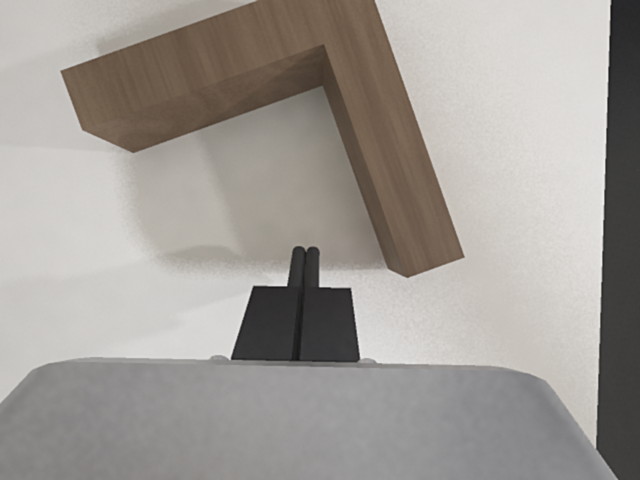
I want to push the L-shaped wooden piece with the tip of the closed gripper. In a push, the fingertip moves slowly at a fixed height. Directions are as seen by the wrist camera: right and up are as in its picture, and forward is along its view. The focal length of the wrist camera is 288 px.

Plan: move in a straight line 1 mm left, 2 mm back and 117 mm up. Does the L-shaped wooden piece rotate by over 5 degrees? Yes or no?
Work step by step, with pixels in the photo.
The push goes from (306, 265) to (303, 6).
In the photo, it goes mostly up.
The center of mass is at (300, 110).
The push's line passes through the center of mass.
Pushing up, through the center of mass, slides it with almost no turn.
Answer: No
